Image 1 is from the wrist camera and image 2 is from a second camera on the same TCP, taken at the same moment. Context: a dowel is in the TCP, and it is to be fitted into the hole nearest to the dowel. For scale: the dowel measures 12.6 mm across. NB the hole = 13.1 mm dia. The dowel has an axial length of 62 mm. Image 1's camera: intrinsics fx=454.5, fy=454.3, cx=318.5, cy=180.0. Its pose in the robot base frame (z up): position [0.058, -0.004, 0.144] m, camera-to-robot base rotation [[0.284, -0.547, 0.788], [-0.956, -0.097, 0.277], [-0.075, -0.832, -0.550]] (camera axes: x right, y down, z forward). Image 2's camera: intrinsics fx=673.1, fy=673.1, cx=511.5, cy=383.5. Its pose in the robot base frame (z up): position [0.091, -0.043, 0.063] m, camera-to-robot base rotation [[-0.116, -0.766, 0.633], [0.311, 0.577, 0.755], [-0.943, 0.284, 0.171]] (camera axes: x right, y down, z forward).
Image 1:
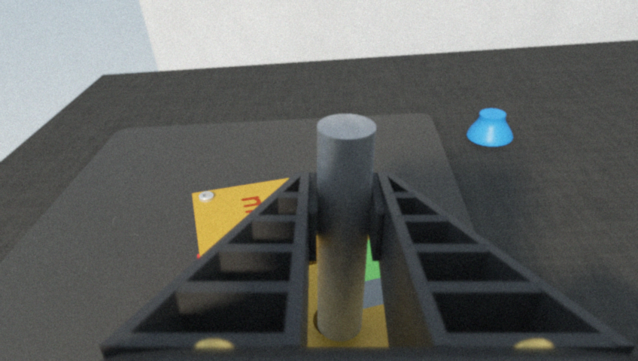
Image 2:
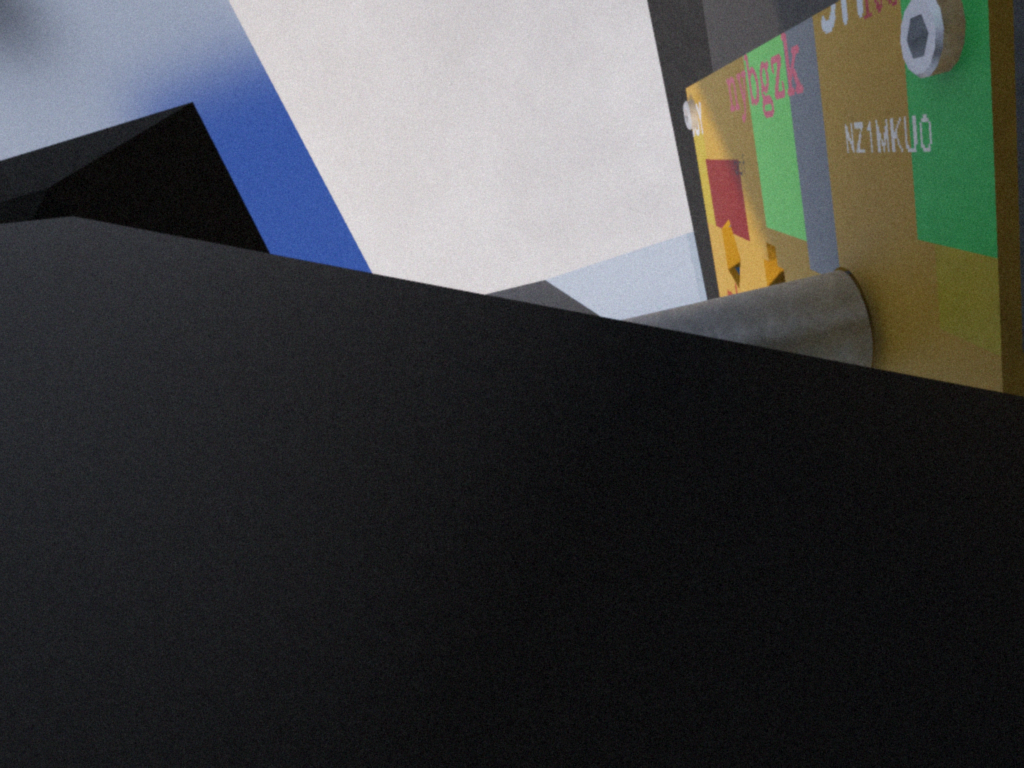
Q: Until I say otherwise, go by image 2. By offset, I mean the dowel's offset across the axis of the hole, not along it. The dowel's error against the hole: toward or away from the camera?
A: Toward
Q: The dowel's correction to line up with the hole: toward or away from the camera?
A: Away
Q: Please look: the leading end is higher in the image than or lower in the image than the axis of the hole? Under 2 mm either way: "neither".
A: neither
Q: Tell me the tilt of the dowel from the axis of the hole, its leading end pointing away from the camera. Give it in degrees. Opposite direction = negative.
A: 0
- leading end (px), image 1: x=339, y=323
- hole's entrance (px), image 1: x=335, y=319
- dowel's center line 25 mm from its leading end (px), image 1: x=341, y=256
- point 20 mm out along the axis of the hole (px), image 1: x=336, y=268
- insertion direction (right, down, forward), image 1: [0.00, 0.85, 0.53]
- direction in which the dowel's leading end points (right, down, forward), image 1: [0.00, 0.85, 0.53]
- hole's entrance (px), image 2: x=850, y=321
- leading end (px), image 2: x=848, y=324
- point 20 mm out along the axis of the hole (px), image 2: x=678, y=359
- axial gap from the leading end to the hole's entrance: 1 mm
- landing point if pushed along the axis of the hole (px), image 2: x=857, y=322
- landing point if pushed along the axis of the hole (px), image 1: x=339, y=325
